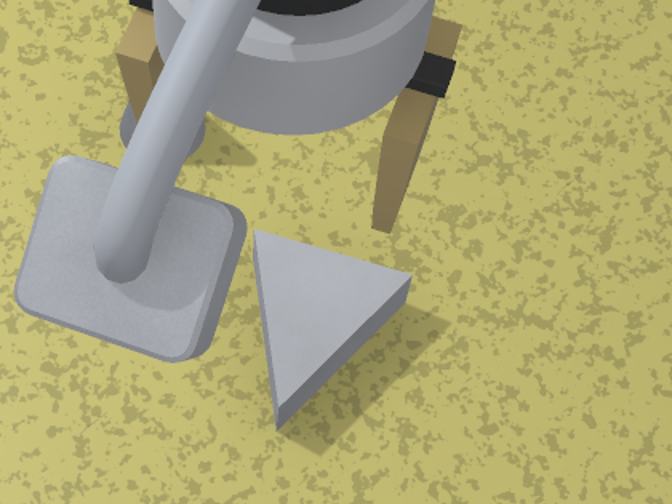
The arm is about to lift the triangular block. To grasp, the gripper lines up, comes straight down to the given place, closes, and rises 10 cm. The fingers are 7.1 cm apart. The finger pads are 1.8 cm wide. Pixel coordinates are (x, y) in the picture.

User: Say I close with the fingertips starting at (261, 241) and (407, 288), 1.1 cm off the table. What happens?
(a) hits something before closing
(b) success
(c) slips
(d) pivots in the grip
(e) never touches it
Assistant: a
